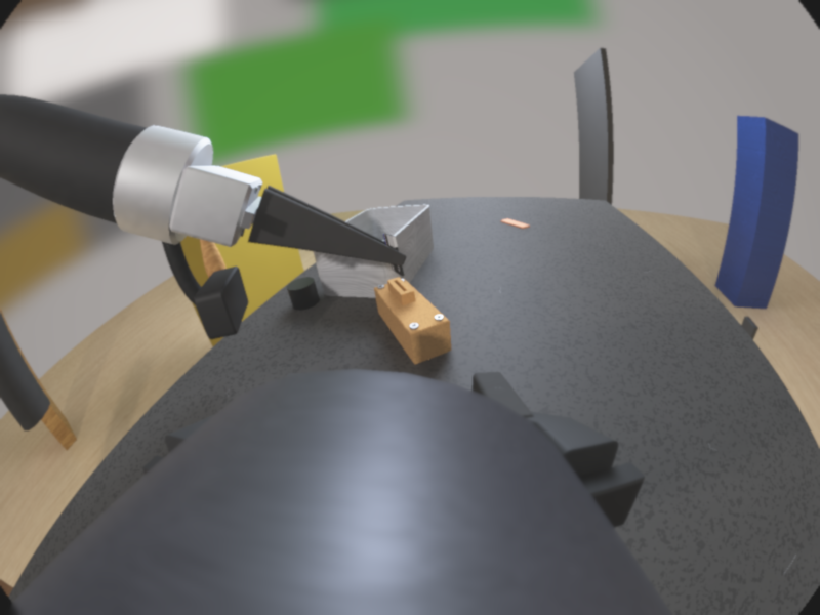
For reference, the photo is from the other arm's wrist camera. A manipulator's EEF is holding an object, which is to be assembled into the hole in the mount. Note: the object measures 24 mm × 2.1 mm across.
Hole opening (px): [400, 285]
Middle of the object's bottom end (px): [398, 273]
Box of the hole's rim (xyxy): [393, 279, 407, 291]
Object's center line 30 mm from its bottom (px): [389, 237]
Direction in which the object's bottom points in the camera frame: [0.22, 0.89, 0.40]
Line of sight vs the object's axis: 73°
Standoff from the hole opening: 11.1 mm
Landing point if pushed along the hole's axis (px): [400, 285]
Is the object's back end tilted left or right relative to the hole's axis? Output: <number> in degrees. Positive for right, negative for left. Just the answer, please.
-5
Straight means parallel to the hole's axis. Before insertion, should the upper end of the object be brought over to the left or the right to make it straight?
right
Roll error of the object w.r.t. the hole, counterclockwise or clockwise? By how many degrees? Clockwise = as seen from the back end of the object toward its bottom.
0°
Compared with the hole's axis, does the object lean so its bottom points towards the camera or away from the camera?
Towards
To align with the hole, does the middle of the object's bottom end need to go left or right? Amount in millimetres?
0.0 mm
